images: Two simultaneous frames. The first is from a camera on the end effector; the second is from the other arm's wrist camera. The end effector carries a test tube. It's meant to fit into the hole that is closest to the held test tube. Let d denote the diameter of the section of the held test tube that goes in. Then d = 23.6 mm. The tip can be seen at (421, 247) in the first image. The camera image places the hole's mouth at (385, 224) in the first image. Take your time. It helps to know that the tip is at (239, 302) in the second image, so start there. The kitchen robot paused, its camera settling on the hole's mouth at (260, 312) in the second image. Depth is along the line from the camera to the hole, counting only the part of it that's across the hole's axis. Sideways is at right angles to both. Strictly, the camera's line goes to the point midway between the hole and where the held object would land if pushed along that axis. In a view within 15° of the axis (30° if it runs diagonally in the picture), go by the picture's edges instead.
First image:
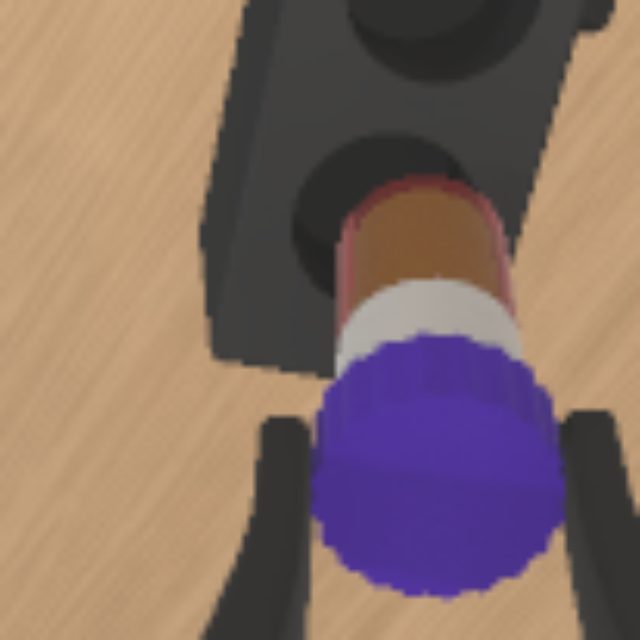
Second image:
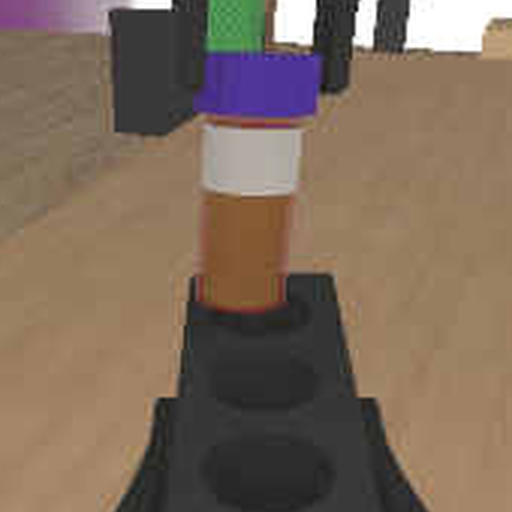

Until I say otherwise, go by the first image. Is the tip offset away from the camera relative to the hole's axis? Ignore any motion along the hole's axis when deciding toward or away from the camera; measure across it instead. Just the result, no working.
yes
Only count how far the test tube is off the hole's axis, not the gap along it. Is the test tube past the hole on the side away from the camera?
Yes
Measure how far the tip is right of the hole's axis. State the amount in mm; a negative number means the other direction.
3.5
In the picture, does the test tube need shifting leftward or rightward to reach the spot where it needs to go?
It needs shifting leftward.
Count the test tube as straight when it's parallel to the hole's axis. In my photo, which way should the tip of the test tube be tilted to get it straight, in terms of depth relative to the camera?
Away from the camera
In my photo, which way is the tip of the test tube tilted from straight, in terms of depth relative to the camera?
Toward the camera
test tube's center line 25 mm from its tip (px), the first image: (427, 337)
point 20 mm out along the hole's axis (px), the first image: (404, 272)
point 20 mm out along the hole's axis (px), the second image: (261, 241)
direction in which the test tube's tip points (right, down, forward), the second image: [-0.02, 0.91, 0.42]
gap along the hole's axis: 2.1 mm
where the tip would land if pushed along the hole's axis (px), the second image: (239, 309)
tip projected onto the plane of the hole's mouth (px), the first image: (419, 242)
